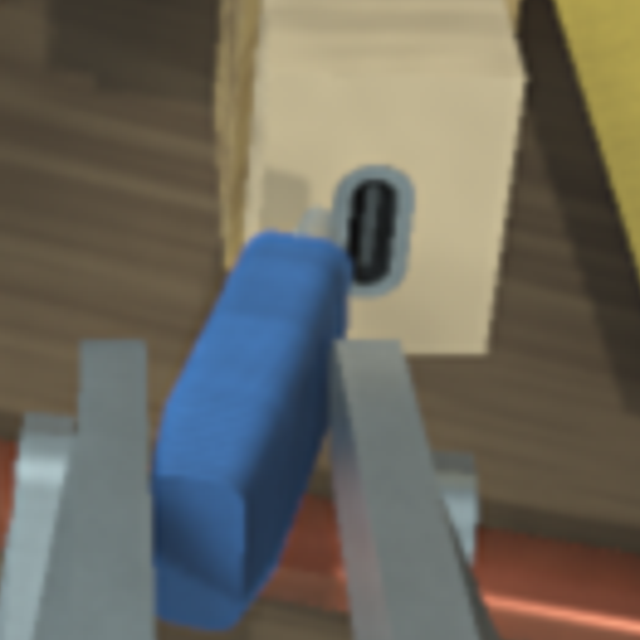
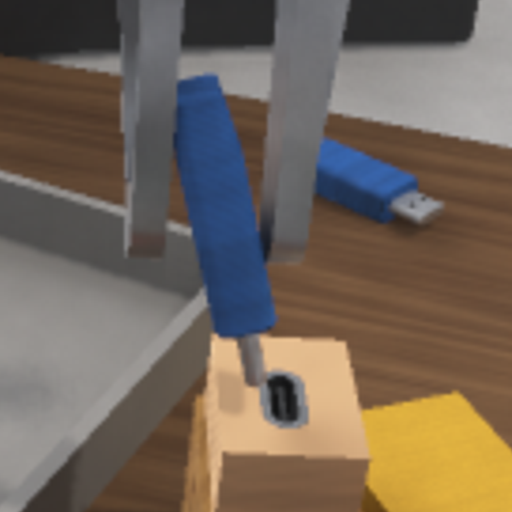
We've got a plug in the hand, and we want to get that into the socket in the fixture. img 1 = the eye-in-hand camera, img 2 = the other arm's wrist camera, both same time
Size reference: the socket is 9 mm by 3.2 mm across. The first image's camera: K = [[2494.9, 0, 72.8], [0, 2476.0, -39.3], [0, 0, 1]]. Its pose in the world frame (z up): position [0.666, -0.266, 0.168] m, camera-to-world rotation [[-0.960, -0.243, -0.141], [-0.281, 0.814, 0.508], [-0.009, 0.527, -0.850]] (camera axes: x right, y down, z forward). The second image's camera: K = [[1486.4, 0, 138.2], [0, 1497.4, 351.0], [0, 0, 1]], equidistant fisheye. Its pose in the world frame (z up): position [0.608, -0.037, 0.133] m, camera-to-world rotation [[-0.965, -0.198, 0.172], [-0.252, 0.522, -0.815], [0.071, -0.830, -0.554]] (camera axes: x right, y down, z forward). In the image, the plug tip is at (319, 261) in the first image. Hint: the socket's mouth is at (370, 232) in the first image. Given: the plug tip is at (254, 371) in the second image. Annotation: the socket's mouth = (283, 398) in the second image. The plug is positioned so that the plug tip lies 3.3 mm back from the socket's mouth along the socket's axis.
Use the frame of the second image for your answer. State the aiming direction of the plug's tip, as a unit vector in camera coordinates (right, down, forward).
[0.22, 0.88, 0.41]
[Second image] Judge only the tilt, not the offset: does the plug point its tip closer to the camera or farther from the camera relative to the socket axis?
closer
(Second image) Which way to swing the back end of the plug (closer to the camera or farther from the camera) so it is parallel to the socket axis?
closer
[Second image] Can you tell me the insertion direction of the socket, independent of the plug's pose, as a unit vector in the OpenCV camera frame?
[-0.07, 0.83, 0.55]
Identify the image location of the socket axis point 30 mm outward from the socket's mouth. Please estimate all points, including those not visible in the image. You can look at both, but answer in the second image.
(319, 156)
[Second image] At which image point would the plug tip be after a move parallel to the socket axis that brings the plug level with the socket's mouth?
(251, 396)
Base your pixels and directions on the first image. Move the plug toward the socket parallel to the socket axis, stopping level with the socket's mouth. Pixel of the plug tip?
(315, 229)
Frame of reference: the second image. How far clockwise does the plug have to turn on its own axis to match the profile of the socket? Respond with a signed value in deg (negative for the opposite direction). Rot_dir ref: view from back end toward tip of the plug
2
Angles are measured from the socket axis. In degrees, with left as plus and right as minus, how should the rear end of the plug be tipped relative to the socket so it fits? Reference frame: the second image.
-18°
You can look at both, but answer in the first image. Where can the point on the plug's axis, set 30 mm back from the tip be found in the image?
(205, 524)
